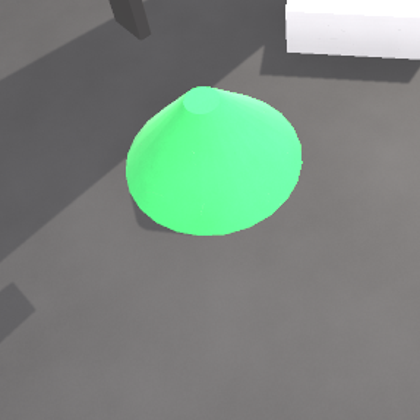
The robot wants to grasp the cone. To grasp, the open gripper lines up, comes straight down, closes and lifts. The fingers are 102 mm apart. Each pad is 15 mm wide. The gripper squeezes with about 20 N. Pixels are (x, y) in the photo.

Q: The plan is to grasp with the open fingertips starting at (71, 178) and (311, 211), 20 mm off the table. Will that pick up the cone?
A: No
